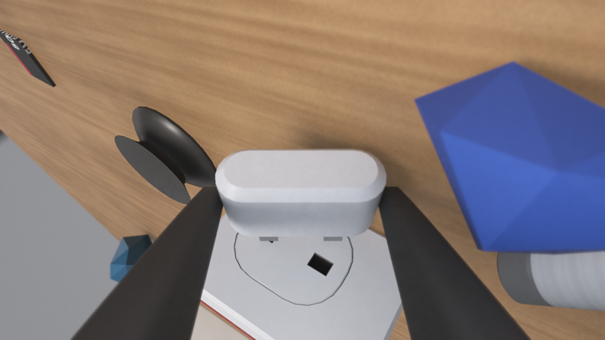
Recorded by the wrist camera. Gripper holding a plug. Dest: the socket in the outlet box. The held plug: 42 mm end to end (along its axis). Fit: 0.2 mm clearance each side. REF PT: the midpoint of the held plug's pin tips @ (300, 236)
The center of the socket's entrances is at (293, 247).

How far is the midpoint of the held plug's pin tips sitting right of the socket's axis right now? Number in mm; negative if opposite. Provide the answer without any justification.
2.7

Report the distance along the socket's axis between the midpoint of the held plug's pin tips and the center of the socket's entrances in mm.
2.4 mm

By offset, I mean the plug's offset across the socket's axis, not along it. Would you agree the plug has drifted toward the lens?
No

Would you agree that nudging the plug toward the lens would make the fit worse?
No

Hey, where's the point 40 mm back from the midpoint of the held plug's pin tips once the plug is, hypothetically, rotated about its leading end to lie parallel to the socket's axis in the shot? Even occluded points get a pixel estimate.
(300, 172)

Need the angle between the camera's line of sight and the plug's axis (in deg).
24.4 deg

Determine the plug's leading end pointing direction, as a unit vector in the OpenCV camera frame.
[0.00, 0.57, 0.83]

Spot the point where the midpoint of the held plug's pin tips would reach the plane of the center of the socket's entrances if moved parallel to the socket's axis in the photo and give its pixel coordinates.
(300, 239)

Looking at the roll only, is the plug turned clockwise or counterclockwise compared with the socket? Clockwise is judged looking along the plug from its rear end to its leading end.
Counterclockwise

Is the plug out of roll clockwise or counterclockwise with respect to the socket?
Counterclockwise

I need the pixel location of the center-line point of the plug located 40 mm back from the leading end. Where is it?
(300, 172)

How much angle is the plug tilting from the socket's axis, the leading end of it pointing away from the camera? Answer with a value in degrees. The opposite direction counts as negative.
0.0

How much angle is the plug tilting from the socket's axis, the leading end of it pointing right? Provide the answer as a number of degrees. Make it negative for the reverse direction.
0.0

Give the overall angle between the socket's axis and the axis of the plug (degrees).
0.0 deg
